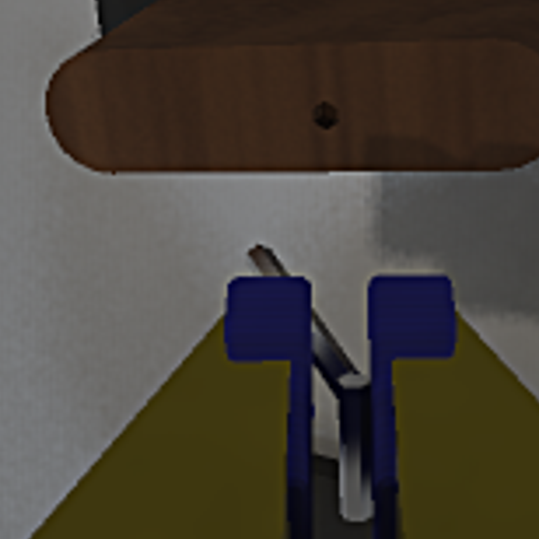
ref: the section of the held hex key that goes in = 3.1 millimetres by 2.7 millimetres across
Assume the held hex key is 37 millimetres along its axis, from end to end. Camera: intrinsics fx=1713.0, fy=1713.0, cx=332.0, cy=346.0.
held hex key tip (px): (258, 256)
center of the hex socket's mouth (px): (325, 115)
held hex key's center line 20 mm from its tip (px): (307, 328)
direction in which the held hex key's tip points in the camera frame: [-0.28, -0.40, 0.87]
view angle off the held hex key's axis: 25.6°
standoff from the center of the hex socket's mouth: 19 mm
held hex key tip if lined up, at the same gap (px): (281, 166)
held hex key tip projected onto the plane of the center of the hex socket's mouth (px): (304, 199)
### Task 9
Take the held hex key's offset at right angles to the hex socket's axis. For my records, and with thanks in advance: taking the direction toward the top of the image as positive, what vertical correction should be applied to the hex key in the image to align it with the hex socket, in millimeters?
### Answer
+11 mm
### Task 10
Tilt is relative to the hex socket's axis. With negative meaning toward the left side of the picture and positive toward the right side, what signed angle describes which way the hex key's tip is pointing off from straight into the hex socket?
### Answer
-30.5°
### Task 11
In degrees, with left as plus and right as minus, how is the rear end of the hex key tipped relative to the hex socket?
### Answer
-30.5°
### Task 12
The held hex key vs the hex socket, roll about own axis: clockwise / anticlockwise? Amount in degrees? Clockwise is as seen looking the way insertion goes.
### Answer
Can't tell exactly from this view: probably between 18.0° clockwise and 14.0° anticlockwise. A closer look or another angle would help.
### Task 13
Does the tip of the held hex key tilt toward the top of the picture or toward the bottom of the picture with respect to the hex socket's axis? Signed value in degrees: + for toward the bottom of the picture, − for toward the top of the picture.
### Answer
-0.6
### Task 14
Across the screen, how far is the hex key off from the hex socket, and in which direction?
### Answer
3 mm to the left
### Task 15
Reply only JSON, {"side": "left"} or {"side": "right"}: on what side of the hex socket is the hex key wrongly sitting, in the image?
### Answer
{"side": "left"}
